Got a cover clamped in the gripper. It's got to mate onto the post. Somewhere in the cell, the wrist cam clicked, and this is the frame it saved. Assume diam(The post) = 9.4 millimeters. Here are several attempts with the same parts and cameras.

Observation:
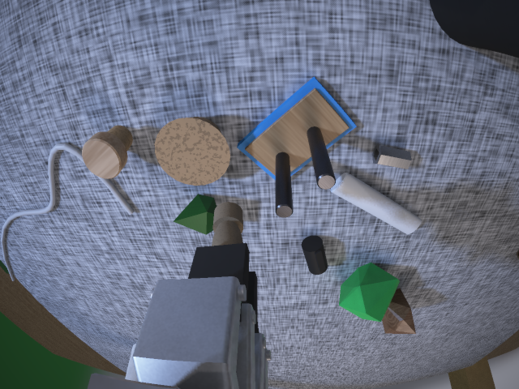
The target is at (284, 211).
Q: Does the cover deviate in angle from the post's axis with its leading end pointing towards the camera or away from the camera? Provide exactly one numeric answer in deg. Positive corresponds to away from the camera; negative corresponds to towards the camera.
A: 2

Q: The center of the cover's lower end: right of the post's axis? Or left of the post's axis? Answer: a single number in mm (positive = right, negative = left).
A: -28.3

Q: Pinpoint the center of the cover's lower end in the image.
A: (228, 212)

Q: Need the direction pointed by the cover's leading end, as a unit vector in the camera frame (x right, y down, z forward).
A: [-0.06, -0.60, 0.80]

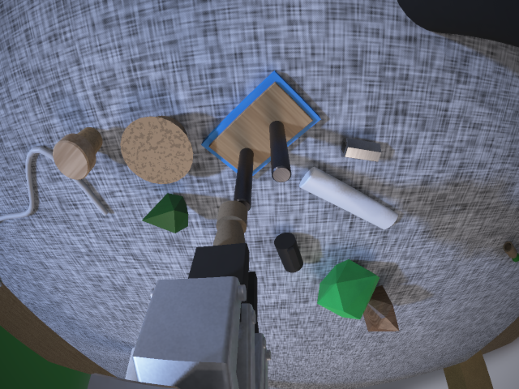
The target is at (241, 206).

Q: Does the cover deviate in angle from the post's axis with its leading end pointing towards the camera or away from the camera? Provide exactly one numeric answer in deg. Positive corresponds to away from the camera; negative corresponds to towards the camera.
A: 0

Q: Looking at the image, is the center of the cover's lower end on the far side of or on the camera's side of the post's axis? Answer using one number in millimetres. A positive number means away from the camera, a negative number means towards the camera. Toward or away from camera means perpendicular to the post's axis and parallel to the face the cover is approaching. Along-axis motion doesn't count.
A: 1.6

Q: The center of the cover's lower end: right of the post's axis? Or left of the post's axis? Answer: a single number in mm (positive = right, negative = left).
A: -4.1

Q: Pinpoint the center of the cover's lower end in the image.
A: (233, 211)

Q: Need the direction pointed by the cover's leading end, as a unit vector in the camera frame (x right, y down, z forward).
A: [0.01, -0.62, 0.79]

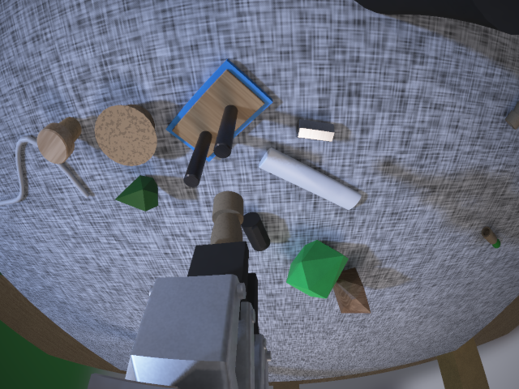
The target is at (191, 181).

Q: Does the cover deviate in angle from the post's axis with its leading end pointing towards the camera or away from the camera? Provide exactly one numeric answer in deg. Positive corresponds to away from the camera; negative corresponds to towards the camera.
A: -6

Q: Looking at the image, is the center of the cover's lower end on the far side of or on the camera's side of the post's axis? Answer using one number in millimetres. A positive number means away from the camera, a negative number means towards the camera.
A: -10.6

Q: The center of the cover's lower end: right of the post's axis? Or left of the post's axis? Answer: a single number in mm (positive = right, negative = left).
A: 21.3

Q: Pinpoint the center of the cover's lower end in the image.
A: (228, 200)

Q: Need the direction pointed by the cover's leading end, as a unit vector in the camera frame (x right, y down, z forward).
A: [-0.04, -0.73, 0.68]

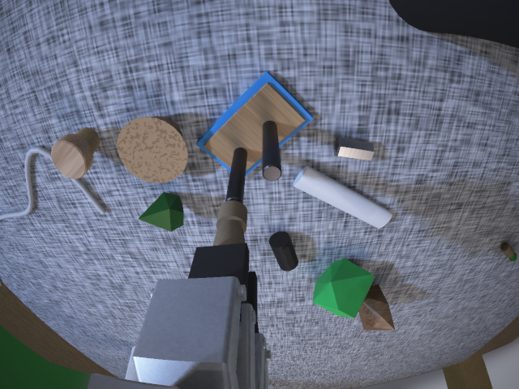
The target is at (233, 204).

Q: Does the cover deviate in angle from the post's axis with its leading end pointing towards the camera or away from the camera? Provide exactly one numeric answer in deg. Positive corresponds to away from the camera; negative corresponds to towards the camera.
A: 0

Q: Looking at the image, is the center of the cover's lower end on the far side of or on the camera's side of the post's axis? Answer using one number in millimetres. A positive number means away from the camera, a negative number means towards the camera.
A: 0.0

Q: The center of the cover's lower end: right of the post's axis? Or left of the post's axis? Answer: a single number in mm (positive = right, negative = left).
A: 0.0

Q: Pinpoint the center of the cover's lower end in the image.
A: (233, 211)

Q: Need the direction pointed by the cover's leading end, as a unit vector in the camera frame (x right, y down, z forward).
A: [0.01, -0.62, 0.79]

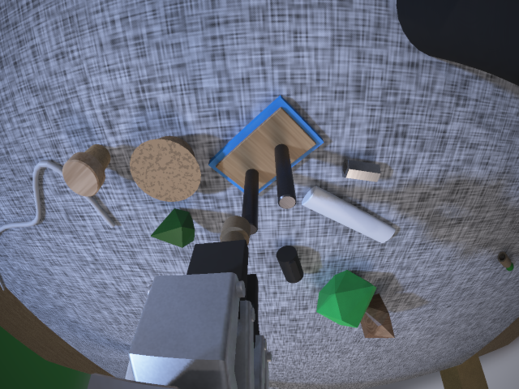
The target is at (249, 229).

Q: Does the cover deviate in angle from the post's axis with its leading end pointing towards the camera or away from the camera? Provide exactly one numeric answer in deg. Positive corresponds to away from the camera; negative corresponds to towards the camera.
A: 14

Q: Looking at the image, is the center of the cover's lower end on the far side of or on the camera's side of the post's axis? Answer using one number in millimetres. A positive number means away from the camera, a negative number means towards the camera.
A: -3.4

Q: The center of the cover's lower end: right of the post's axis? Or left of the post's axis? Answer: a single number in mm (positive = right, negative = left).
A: -6.6

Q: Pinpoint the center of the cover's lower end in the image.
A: (237, 227)

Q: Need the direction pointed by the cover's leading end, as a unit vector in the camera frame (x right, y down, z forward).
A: [0.04, -0.41, 0.91]

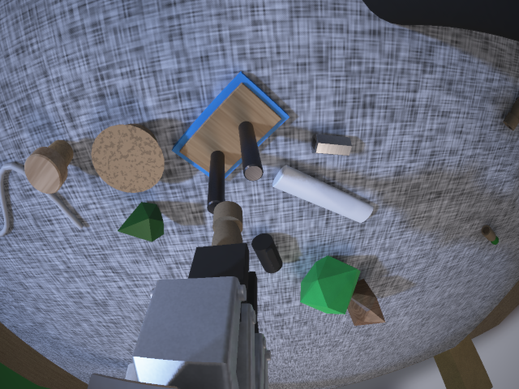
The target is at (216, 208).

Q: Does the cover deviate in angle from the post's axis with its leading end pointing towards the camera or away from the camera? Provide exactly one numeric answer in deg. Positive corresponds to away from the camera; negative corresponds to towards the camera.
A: -1

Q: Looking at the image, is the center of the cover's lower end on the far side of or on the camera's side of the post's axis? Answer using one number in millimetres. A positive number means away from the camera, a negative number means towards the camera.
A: 1.6

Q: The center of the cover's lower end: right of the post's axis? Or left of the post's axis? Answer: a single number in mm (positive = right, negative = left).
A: 6.1

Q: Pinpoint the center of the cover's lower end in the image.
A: (228, 211)

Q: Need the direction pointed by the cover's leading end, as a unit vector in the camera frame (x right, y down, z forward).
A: [-0.07, -0.61, 0.79]

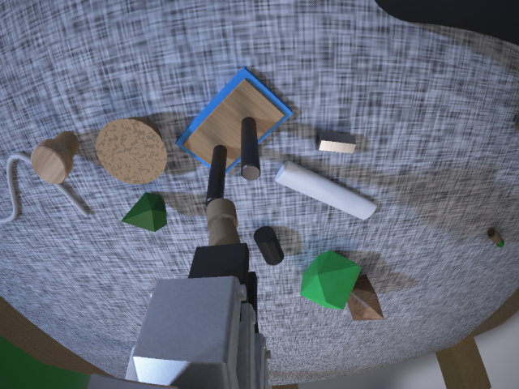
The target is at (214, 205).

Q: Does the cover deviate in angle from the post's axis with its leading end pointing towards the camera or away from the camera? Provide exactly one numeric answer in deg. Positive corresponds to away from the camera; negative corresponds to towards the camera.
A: 1

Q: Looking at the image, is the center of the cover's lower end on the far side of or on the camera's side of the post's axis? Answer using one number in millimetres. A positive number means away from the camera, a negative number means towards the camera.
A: -1.4

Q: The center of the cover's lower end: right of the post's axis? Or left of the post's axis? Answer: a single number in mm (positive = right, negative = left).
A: 3.6

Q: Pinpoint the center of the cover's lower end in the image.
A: (221, 208)

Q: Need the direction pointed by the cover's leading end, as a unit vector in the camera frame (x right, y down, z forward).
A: [-0.16, -0.63, 0.76]

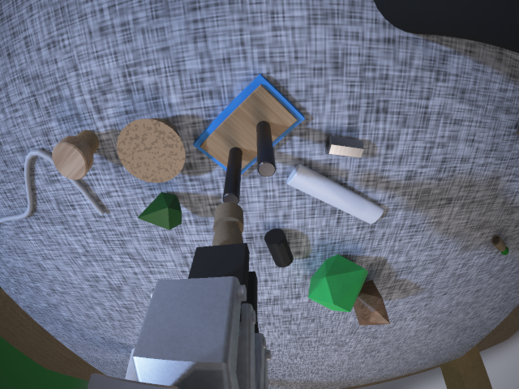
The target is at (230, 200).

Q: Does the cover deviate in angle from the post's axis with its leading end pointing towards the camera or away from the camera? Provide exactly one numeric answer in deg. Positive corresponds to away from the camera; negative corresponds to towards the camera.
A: 1

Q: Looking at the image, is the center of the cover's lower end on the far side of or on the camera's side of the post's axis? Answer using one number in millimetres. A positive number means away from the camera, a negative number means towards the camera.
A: -1.7

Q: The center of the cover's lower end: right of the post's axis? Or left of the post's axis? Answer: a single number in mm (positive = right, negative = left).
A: -0.4

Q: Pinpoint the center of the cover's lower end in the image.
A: (229, 212)

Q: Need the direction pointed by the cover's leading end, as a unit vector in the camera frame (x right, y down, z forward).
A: [-0.06, -0.59, 0.80]
